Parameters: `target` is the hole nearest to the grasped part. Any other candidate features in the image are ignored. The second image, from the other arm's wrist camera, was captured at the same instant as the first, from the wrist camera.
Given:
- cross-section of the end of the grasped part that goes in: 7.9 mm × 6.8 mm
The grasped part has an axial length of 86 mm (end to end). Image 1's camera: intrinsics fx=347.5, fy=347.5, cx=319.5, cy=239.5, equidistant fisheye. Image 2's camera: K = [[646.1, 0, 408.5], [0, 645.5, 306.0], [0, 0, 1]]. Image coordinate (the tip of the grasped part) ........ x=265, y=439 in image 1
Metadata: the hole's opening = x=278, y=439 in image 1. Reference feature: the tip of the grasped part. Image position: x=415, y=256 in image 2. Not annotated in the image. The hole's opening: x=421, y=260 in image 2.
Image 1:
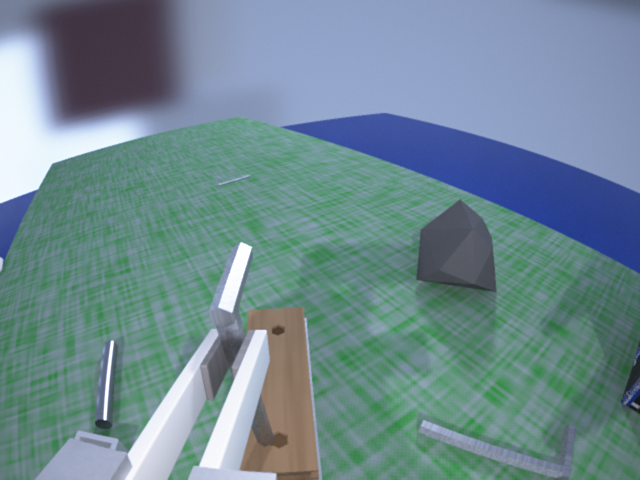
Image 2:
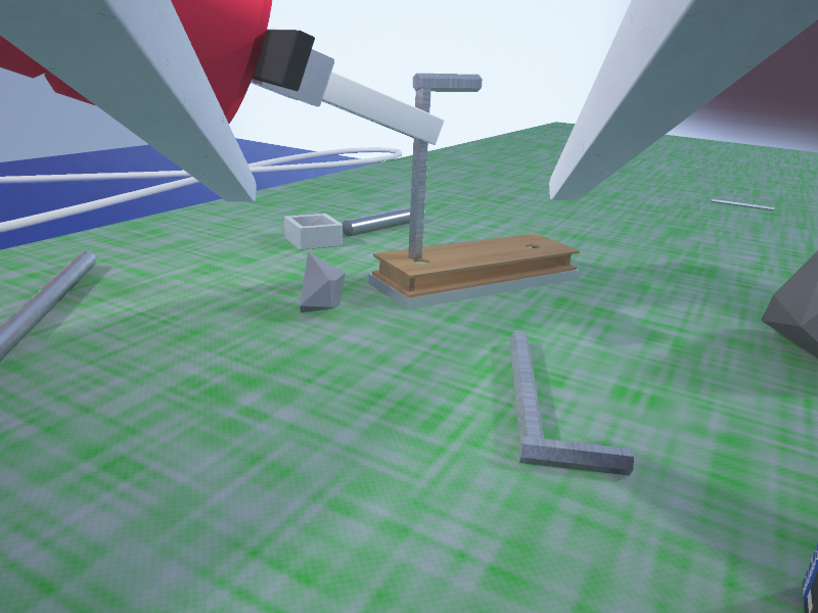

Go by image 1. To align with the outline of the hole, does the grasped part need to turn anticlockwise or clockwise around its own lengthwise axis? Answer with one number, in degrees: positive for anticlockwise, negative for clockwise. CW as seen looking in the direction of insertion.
5
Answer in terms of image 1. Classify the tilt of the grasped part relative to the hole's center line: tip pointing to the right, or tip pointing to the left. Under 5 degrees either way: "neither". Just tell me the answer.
neither
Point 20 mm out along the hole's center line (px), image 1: x=273, y=418
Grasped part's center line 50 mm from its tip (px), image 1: x=244, y=376
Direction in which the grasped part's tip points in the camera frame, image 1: [0.03, 0.85, 0.52]
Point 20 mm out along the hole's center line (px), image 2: x=424, y=221
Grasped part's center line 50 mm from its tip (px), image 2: x=420, y=155
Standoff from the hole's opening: 0.2 mm
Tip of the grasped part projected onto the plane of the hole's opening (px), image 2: x=415, y=257
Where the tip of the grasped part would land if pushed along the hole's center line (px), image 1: x=265, y=440
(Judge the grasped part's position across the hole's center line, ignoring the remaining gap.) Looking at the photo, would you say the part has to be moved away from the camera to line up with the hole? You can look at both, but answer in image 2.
No
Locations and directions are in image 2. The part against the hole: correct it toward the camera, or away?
toward the camera
